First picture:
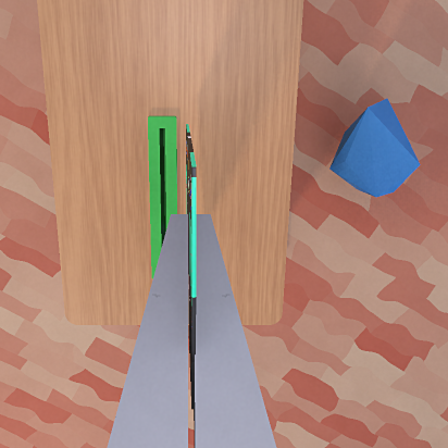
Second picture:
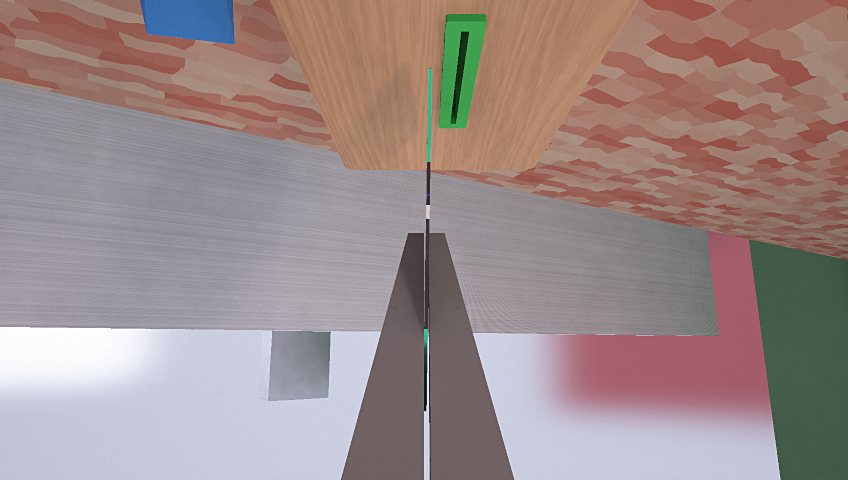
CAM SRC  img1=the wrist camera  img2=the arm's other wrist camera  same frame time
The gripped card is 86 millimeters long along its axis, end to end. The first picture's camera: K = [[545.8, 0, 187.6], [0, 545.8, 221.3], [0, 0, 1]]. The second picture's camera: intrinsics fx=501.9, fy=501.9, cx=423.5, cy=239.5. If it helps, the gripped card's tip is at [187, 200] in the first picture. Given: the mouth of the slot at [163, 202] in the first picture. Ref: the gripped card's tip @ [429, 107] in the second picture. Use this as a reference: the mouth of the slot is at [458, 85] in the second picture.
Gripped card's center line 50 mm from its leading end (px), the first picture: [190, 242]
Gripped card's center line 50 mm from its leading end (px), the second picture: [426, 267]
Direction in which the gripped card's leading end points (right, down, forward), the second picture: [0.02, -0.99, 0.12]
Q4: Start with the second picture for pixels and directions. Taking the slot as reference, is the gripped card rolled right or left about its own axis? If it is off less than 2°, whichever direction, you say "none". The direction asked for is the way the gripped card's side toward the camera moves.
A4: none
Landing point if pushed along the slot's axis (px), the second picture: [429, 90]
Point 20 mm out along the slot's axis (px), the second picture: [459, 146]
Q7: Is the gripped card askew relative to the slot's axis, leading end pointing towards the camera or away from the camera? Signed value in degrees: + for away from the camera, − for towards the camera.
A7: -4.7
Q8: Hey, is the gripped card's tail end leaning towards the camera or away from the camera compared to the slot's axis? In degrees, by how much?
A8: Away, 4.7°
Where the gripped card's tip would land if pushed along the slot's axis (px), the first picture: [187, 195]
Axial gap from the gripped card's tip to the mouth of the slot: 6.0 mm
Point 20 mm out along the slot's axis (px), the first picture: [160, 221]
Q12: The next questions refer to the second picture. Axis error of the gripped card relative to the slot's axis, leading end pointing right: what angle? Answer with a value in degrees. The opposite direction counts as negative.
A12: 1.2
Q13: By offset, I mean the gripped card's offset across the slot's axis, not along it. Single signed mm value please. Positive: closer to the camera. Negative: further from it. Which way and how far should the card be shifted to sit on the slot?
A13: 2.4
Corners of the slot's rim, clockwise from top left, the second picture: [461, 32], [469, 32], [456, 123], [450, 123]
